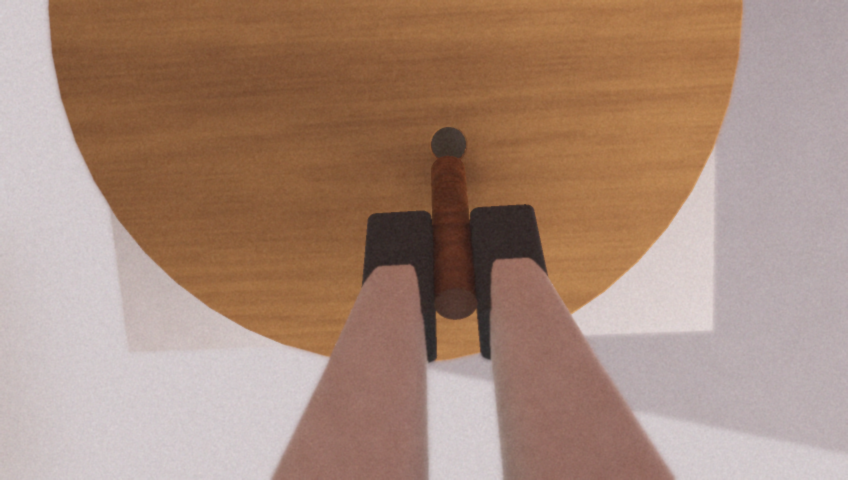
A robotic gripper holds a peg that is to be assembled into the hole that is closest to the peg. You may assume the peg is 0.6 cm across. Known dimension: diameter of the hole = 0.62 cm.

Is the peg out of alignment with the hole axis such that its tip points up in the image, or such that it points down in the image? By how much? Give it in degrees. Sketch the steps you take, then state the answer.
Tip at [447, 170]
30 mm back along its center line: [454, 286]
If it were straight, that would be at [442, 189]
The difference has a component of 100.9 px down in the image
At about 7.12 px/mm, that's 100.9 / 7.12 = 14.2 mm
Its rear end leans asin(14.2 / 30) = 28° that way, so its tip points up in the image
Final answer: up, 28°
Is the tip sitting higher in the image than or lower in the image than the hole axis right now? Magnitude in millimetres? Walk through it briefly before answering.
Tip at [447, 170], hole at [448, 144]
Gap along the axis ≈ 1.6 mm
Pushed straight in, it lands at [448, 169]
Its miss has a component of 24.7 px down in the image
Scale that way ≈ 5.72 px/mm
Offset = 24.7 / 5.72 = 4.3 mm
Final answer: lower, 4.3 mm
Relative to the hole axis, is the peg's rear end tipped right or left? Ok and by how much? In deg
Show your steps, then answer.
Tip at [447, 170]
30 mm back along its center line: [454, 286]
If it were straight, that would be at [442, 189]
The difference has a component of 11.9 px right
At about 7.24 px/mm, that's 11.9 / 7.24 = 1.6 mm
Its rear end leans asin(1.6 / 30) = 3° that way, so its tip points left
Final answer: right, 3°
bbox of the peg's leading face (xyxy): [430, 155, 465, 184]
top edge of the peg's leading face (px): [448, 155]
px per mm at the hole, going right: 5.7
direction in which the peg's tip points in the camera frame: [-0.01, -0.62, 0.78]
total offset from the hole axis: 4.3 mm
